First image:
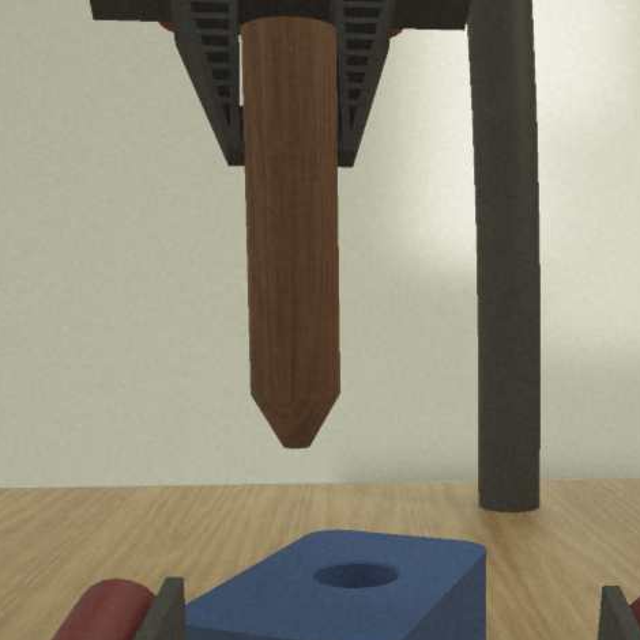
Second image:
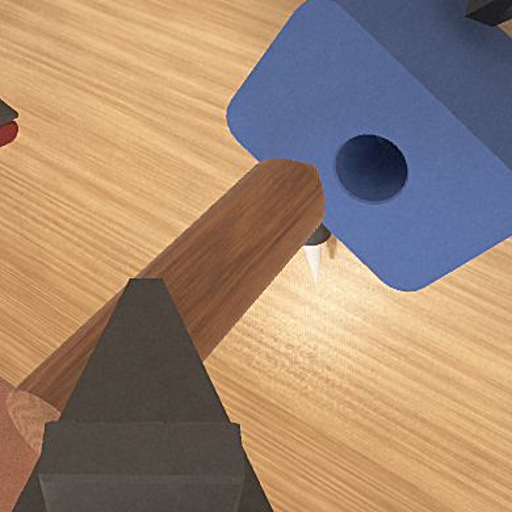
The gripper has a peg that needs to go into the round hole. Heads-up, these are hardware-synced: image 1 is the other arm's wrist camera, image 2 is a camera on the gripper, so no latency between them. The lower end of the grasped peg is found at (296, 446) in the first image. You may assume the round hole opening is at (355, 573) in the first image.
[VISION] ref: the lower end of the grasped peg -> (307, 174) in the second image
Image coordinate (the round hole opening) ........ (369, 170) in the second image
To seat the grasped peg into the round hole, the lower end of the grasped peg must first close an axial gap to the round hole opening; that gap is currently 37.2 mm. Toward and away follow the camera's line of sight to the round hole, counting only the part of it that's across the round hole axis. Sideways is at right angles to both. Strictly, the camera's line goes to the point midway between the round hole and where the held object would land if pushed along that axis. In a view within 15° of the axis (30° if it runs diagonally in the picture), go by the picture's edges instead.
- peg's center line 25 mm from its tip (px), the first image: (294, 351)
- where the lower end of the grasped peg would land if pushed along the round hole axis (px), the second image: (361, 118)
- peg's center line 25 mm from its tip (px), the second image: (263, 220)
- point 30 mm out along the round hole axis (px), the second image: (329, 216)
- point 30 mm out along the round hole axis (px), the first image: (354, 466)
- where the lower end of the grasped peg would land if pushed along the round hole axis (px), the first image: (299, 584)
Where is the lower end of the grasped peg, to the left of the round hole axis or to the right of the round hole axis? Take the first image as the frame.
left
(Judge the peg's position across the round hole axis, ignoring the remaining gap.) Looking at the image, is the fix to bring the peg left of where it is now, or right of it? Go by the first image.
The fix is to bring it right.
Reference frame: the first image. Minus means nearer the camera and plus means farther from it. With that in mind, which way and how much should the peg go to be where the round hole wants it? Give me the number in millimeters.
+7.9 mm
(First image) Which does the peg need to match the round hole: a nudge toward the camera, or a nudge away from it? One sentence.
It needs a nudge away from the camera.
